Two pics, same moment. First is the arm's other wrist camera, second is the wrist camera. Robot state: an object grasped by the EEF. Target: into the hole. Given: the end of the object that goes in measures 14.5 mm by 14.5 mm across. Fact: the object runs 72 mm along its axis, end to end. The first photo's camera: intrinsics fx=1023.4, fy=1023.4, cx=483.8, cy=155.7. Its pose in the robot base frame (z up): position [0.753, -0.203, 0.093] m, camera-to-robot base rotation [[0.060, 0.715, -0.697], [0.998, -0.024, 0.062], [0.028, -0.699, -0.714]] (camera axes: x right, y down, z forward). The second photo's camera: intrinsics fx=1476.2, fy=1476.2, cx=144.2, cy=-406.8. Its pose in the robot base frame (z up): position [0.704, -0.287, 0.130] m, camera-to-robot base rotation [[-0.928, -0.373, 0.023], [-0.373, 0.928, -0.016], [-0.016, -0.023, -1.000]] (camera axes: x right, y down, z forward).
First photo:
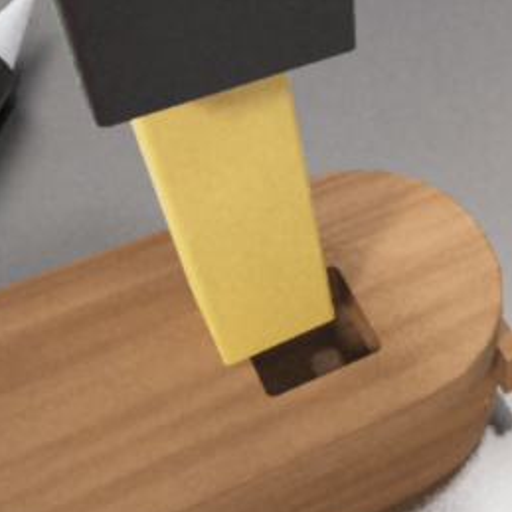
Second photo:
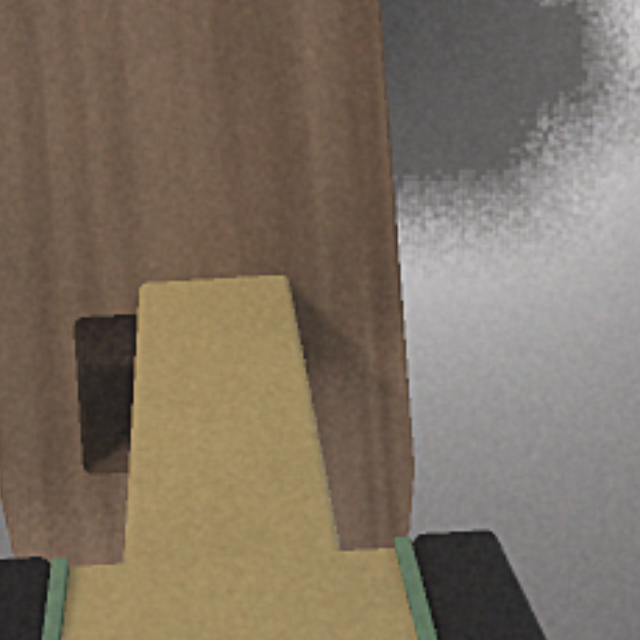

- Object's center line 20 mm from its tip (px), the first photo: (232, 197)
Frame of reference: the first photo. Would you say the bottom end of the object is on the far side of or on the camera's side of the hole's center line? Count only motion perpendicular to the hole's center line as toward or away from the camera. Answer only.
Far side
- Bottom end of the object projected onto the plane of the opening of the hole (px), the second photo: (218, 353)
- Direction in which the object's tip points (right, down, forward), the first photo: [0.00, 0.69, 0.73]
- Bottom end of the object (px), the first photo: (261, 299)
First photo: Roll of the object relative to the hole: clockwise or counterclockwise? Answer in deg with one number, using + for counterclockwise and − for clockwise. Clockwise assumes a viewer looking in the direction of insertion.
0
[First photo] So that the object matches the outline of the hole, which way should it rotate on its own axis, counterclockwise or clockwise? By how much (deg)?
0°
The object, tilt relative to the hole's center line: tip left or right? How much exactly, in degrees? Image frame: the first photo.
2° right
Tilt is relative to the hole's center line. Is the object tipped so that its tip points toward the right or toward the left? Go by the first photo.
Its tip points toward the right.
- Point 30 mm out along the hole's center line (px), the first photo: (276, 161)
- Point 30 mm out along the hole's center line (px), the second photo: (152, 594)
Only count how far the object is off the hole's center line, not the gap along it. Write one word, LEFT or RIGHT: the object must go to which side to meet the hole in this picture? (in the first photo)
RIGHT
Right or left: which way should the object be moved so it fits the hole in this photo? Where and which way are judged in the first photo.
right
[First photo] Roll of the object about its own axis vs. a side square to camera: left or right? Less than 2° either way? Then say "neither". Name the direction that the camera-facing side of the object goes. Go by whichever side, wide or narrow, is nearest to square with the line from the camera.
Right
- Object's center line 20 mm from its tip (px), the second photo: (226, 465)
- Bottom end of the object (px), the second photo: (219, 356)
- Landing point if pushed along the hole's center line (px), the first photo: (261, 301)
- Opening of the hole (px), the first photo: (304, 327)
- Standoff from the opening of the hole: 0 mm
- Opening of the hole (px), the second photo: (156, 391)
